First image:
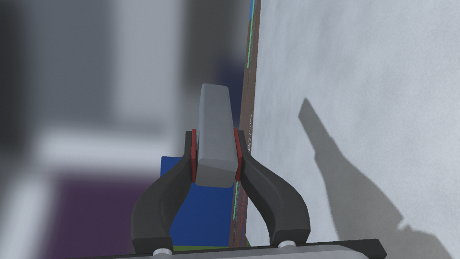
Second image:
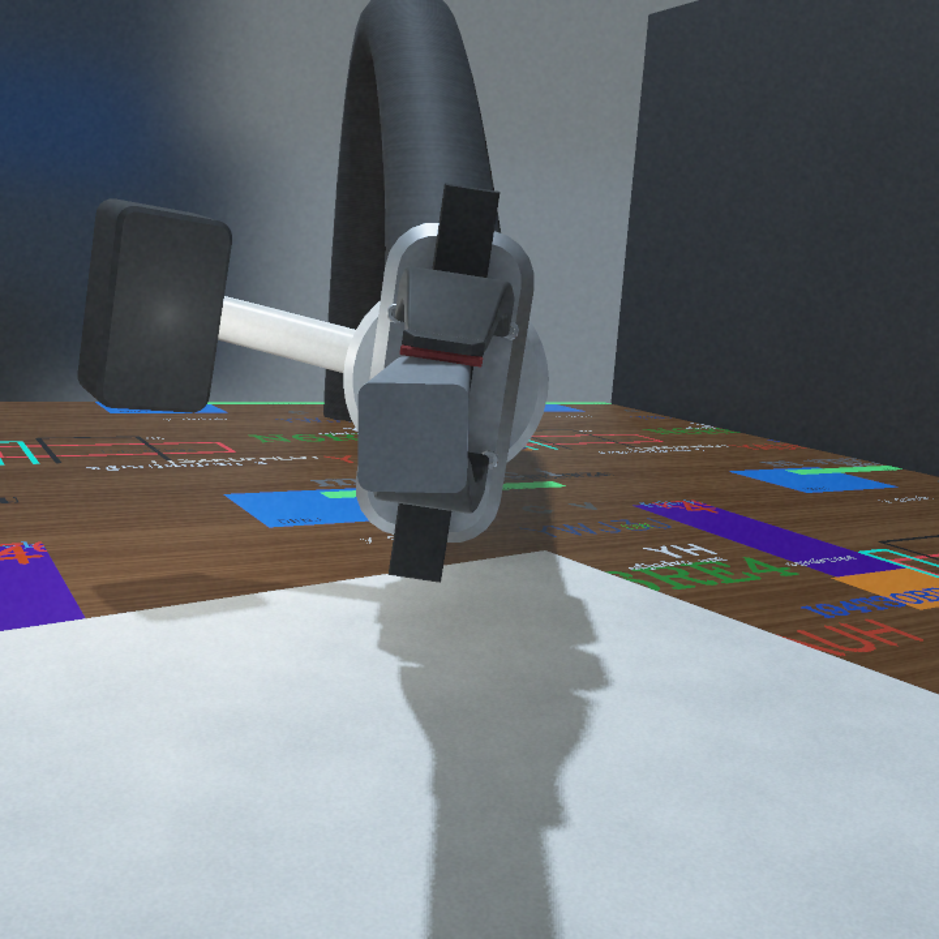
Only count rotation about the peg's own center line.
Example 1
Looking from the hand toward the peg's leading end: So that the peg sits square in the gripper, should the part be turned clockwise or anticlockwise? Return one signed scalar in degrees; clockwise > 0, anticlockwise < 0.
-7
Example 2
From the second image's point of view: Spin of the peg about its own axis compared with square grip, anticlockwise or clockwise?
Anticlockwise
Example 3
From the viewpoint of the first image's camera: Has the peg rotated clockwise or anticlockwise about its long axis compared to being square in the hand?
Clockwise
